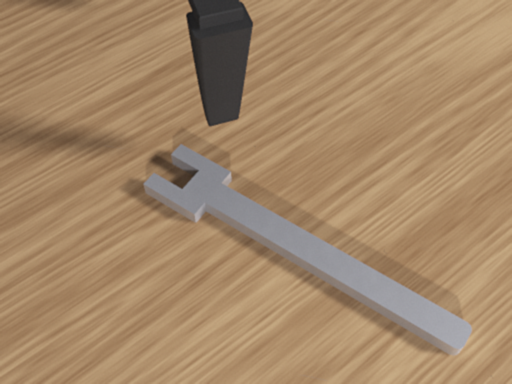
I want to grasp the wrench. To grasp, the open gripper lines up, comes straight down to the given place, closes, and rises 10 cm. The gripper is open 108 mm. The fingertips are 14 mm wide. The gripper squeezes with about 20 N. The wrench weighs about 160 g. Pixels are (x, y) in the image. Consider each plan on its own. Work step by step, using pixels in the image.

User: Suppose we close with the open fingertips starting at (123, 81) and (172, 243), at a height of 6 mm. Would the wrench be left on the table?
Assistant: Way in: clear.
The fingers overlap it by 2 mm from their tips.
They only catch its edge, so the first finger pushes it aside.
Answer: Yes.

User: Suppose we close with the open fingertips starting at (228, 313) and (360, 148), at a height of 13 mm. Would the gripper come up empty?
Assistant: Way in: clear.
Between the pads: nothing. They close 5 mm short of it.
Answer: Yes

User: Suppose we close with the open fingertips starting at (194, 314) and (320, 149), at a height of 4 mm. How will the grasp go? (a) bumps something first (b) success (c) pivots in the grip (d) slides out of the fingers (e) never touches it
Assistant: Way in: clear.
The fingers overlap it by 4 mm from their tips.
Width at the pads: 13 mm
Once gripped, the pads press on it head-on.
Weight: about 160 g
Center of mass: (287, 239), 13 mm horizontally from the middle of where it's gripped
The pads can hold that.
Answer: b
